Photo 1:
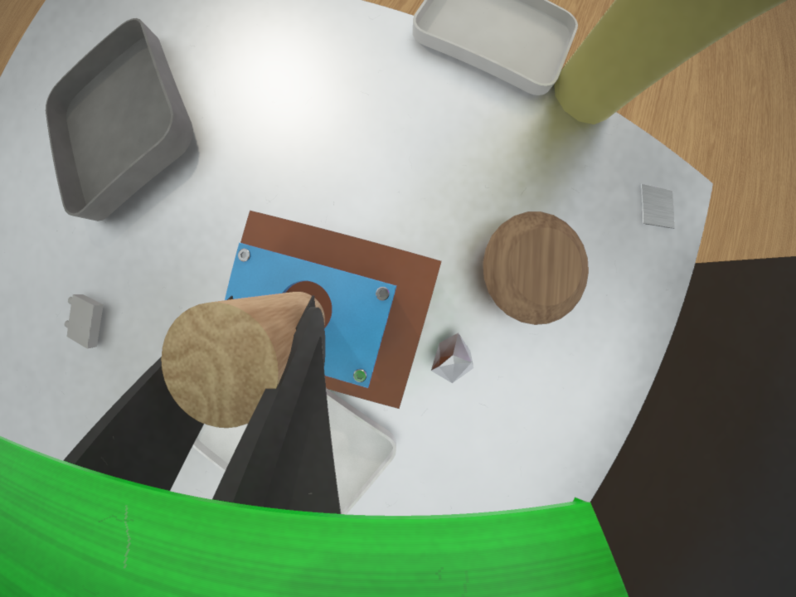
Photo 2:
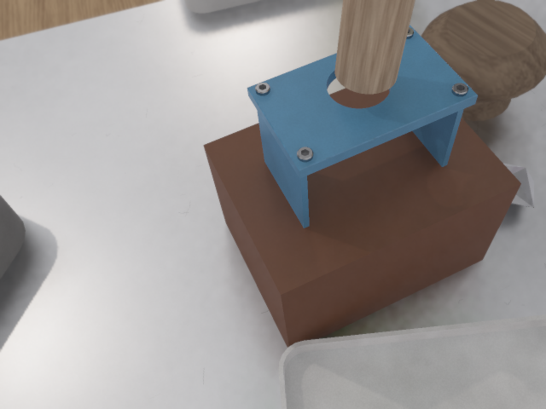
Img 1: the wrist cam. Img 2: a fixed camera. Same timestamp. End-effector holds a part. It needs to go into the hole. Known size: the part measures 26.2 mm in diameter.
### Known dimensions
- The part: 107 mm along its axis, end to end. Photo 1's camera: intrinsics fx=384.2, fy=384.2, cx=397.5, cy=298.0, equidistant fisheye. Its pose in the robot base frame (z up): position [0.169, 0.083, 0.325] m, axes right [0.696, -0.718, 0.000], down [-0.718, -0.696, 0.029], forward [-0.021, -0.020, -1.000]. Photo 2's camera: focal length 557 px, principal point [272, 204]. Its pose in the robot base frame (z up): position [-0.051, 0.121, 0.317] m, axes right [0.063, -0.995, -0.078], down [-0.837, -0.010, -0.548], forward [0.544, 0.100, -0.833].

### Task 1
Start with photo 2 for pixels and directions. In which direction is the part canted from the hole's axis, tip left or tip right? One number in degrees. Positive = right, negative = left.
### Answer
-4

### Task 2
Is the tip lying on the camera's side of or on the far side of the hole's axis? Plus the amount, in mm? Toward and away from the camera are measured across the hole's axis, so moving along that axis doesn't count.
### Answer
camera's side, 3.6 mm

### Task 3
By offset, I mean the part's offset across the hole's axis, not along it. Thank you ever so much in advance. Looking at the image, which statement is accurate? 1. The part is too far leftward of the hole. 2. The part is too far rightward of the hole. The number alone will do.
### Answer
2

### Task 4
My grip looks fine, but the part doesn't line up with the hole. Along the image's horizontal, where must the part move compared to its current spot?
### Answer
To the left of it.

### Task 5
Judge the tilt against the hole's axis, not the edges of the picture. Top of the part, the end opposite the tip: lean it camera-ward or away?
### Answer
Camera-ward

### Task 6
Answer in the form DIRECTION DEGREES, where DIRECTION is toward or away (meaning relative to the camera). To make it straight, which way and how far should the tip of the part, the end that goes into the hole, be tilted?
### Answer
away 4

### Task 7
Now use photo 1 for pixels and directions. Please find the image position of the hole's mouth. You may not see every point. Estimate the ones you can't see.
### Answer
[304, 308]

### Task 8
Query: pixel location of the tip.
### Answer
[297, 319]

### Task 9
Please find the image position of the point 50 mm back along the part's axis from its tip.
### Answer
[275, 332]

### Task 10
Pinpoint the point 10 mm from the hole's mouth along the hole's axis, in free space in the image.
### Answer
[299, 310]

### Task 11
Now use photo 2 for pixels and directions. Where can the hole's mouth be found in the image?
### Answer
[358, 84]

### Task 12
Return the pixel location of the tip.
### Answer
[365, 73]

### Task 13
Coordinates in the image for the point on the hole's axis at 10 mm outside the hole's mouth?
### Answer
[359, 67]

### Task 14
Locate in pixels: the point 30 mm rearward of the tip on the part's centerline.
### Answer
[376, 10]

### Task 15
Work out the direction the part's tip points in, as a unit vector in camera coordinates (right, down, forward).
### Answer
[0.00, 0.60, 0.80]

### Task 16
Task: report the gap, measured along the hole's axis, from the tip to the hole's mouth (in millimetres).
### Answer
10.6 mm

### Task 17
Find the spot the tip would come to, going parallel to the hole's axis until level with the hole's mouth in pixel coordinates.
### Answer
[364, 91]

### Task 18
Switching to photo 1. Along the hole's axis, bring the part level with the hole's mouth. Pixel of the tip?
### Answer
[303, 317]

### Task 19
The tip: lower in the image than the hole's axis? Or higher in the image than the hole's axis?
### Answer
lower

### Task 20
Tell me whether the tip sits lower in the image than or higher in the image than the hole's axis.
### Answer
lower
